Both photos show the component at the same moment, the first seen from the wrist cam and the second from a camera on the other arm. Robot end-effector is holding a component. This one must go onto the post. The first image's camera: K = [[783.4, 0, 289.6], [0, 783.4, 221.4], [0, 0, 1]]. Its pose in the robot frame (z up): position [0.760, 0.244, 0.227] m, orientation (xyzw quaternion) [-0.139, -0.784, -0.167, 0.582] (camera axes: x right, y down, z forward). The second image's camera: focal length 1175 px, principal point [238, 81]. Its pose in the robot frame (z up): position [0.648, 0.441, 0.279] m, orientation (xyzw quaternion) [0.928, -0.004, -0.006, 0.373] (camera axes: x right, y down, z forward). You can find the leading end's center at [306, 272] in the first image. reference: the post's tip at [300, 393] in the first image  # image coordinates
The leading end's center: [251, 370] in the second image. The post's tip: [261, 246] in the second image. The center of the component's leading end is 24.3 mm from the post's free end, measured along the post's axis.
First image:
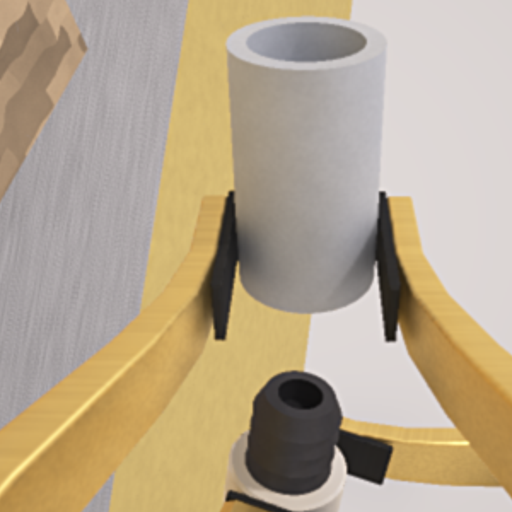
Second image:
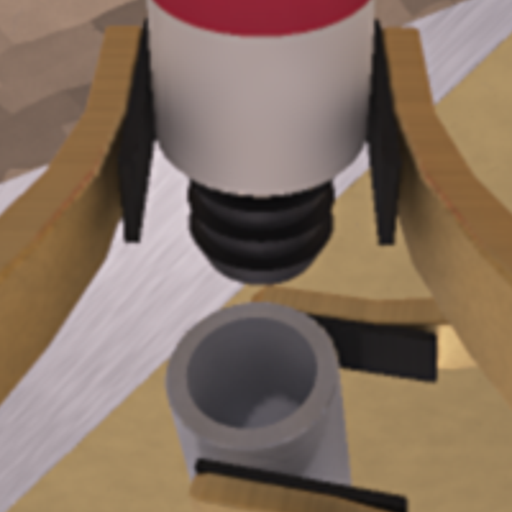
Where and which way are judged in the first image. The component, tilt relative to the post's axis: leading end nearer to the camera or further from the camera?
Further

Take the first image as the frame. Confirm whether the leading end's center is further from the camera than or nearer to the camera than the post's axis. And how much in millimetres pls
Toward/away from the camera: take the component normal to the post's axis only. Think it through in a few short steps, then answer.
The first image: leading end at [306, 272], post at [300, 393]
The second image: leading end at [251, 370], post at [261, 246]
Let g be the gap along the axis, d the offset away from the first image's camera, and s the offset to the right in the first image
s ≈ -2.7 mm
In the first image it looks 19.8 mm out along the axis: 0.77 g + 0.64 d + 0.01 s = 19.8
In the second image it looks -1.3 mm across the axis (right is positive): -0.99 d - 0.16 s = -1.3
Solving: g = 24.3 mm, d = 1.7 mm
Final answer: 1.7 mm further
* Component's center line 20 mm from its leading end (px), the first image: [306, 168]
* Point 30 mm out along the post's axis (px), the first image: [326, 251]
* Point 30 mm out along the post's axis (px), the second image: [261, 417]
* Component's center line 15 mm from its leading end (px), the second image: [263, 434]
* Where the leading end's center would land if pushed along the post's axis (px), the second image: [250, 229]
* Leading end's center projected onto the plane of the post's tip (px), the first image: [287, 385]

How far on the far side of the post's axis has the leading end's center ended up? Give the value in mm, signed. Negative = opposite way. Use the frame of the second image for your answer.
+2.9

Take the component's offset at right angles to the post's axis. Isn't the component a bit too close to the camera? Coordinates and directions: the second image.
No
